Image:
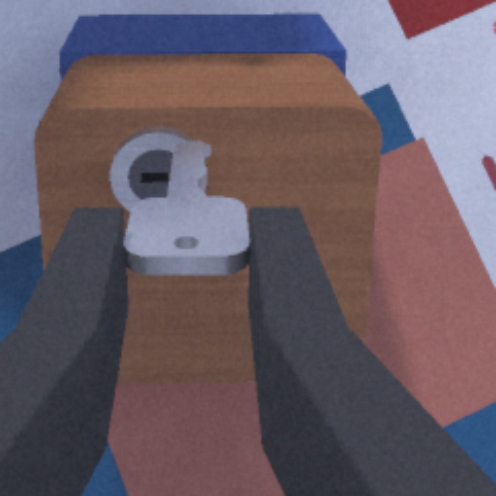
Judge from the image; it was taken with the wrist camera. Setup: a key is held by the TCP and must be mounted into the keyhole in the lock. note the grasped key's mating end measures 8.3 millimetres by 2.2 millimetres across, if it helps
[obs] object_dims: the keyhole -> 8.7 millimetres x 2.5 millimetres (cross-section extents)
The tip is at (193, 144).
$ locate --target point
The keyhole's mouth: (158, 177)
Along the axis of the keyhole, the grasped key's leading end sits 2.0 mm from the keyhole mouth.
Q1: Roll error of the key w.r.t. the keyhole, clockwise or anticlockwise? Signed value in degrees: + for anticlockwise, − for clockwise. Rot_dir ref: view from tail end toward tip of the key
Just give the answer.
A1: +1
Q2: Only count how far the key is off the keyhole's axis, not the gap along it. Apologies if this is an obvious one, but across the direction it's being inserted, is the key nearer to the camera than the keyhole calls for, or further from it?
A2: nearer
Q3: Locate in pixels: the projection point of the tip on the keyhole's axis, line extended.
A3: (158, 181)
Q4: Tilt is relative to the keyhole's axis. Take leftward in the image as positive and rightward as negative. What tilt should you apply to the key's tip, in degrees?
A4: 2°
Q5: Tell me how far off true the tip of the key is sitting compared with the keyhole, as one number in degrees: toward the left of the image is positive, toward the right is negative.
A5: -2°
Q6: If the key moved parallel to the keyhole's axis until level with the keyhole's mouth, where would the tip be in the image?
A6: (192, 141)
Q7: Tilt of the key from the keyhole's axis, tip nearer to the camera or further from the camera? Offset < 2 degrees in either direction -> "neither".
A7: Further
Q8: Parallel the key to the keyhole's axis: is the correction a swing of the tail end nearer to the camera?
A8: No
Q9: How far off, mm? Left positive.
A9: -7.7 mm
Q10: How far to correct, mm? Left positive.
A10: 7.7 mm
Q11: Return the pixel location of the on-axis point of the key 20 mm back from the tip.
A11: (190, 183)
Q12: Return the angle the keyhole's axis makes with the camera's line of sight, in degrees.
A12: 28 degrees
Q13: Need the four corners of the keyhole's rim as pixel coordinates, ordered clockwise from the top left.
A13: (139, 172), (177, 172), (177, 182), (140, 182)
